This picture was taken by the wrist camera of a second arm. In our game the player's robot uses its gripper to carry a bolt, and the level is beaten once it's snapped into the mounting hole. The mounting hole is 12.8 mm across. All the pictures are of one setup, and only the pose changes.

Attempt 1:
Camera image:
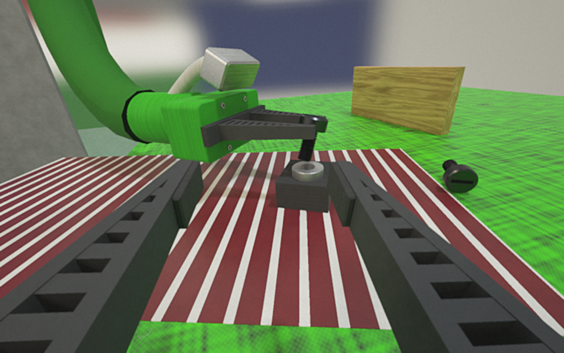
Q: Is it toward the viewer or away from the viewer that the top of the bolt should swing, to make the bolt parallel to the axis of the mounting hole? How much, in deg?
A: Toward, 6 deg
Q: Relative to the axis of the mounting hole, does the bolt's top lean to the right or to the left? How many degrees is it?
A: Right, 14 deg
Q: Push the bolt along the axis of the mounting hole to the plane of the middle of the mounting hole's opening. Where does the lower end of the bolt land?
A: x=304, y=162

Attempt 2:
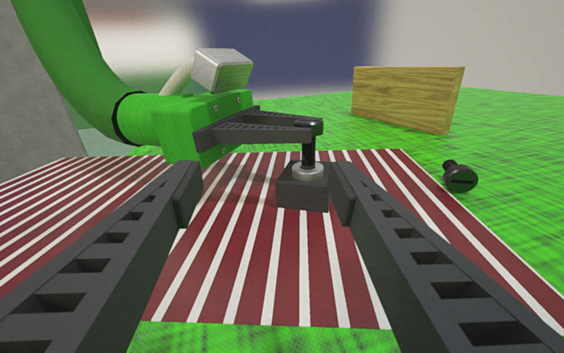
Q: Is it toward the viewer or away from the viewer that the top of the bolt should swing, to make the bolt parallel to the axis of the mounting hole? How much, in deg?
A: Toward, 3 deg
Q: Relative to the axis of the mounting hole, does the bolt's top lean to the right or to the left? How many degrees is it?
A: Right, 1 deg
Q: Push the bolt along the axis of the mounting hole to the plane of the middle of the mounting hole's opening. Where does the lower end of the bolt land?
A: x=308, y=165

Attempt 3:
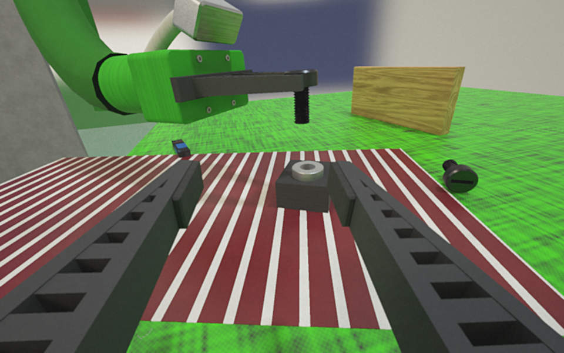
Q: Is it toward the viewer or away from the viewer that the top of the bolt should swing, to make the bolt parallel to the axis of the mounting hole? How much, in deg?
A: 0 deg
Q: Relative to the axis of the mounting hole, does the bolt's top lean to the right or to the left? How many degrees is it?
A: 0 deg
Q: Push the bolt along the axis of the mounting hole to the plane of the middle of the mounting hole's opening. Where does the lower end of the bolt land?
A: x=302, y=167

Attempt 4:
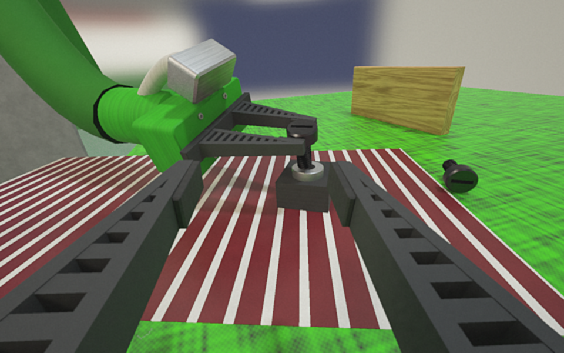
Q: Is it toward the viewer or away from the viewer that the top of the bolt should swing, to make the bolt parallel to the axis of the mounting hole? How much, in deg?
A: Away, 17 deg
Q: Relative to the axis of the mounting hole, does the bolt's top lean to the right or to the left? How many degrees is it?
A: Left, 3 deg
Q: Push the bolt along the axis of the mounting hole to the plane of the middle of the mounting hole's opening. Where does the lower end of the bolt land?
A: x=304, y=167

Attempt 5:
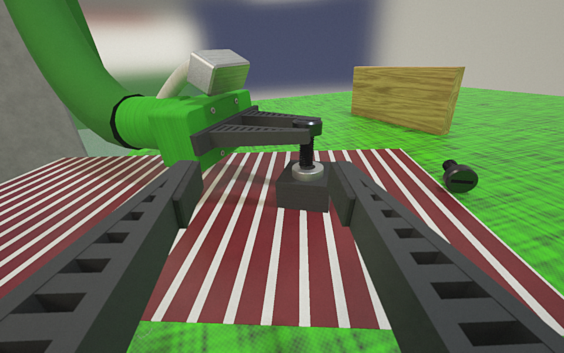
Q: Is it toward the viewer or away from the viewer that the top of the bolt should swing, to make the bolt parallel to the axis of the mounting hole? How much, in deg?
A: Toward, 4 deg
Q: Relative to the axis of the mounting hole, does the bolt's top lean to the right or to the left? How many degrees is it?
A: Right, 3 deg
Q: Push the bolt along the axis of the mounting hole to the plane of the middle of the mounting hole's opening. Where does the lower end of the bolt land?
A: x=305, y=167

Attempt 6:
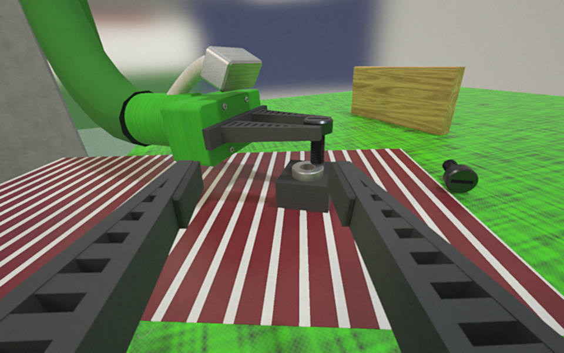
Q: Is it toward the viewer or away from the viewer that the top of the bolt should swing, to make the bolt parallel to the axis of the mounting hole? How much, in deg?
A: Toward, 1 deg
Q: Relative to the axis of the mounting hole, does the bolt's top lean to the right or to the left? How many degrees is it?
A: Right, 1 deg
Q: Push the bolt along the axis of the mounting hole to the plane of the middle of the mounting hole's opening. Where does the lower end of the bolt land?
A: x=317, y=164

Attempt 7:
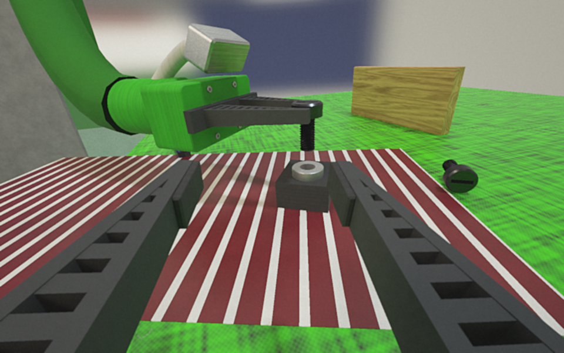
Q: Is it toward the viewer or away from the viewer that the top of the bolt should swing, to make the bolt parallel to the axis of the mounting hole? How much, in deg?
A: 0 deg
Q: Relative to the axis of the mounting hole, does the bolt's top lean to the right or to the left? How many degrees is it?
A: 0 deg
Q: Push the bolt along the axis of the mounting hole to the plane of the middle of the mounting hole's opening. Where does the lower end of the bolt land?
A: x=307, y=166

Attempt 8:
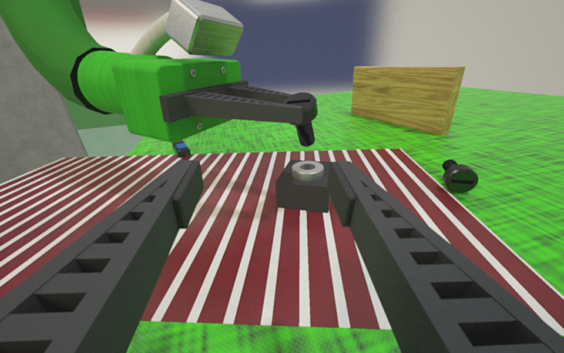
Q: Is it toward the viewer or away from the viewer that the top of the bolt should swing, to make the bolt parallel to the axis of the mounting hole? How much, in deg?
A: Away, 26 deg
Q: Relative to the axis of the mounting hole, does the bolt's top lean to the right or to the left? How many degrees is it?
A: Left, 9 deg
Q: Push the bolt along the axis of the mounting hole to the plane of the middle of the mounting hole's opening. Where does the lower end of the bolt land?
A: x=307, y=168
